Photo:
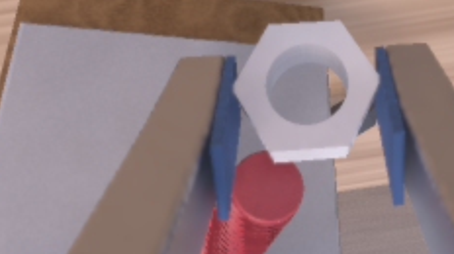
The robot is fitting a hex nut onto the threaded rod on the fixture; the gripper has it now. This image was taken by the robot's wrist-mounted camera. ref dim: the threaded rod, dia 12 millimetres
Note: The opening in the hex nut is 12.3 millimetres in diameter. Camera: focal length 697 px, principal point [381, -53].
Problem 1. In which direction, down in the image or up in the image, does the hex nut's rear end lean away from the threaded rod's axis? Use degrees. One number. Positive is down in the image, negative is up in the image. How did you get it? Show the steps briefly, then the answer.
Leading end at [308, 99]
10 mm back along its center line: [307, 83]
If it were straight, that would be at [326, 69]
The difference has a component of 15.5 px down in the image
At about 5.78 px/mm, that's 15.5 / 5.78 = 2.7 mm
Its rear end leans asin(2.7 / 10) = 16° that way, so its leading end points up in the image
Answer: +16
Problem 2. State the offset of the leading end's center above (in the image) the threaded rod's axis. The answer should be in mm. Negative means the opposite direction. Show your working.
Leading end at [308, 99], threaded rod at [268, 185]
Gap along the axis ≈ 6.0 mm
Pushed straight on, it lands at [298, 115]
Its miss has a component of 73.1 px up in the image
Scale that way ≈ 5.83 px/mm
Offset = 73.1 / 5.83 = 12.5 mm
Answer: +12.5
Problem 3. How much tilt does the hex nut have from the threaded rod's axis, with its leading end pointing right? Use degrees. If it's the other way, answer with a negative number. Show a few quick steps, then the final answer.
Leading end at [308, 99]
10 mm back along its center line: [307, 83]
If it were straight, that would be at [326, 69]
The difference has a component of 17.3 px left
At about 6.46 px/mm, that's 17.3 / 6.46 = 2.7 mm
Its rear end leans asin(2.7 / 10) = 16° that way, so its leading end points right
Answer: +16
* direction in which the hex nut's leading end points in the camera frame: [-0.08, 0.43, 0.90]
